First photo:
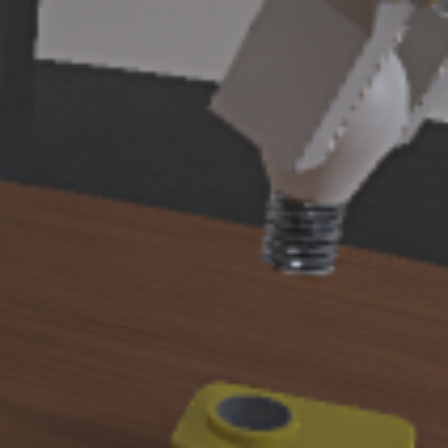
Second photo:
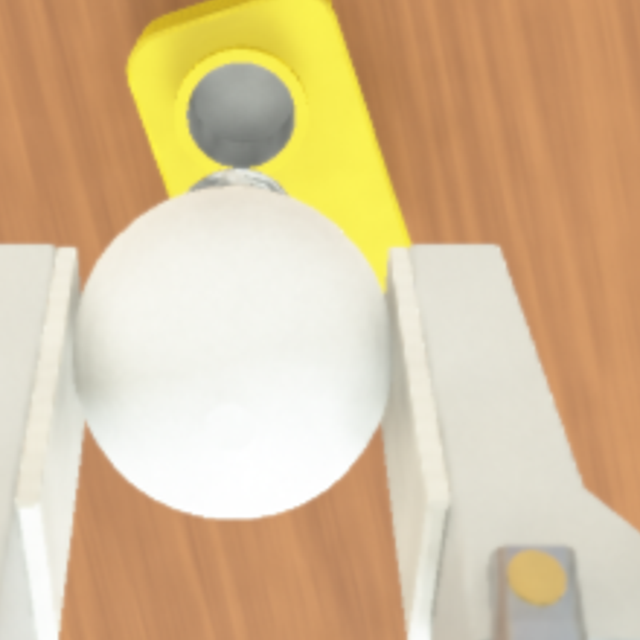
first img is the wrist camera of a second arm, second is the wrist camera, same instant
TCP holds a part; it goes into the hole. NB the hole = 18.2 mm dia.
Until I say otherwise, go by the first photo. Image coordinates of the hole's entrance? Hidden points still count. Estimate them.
[254, 412]

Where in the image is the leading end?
[297, 263]

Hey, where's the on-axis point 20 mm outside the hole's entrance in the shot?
[263, 336]

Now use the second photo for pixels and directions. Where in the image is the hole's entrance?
[241, 115]

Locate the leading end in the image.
[236, 224]

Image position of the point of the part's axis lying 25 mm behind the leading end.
[234, 299]

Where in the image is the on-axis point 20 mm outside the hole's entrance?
[238, 146]

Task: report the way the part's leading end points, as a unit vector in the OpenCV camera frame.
[0.01, -0.20, 0.98]

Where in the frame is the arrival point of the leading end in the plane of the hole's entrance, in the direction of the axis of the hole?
[242, 150]

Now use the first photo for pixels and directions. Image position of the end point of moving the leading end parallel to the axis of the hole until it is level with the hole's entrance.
[276, 419]

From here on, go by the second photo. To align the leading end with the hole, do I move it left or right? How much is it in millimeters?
Left, 0.3 mm

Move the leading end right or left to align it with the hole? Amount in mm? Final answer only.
Left, 0.3 mm

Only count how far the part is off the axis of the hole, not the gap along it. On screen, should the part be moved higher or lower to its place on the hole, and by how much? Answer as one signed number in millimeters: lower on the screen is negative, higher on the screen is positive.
+5.9 mm
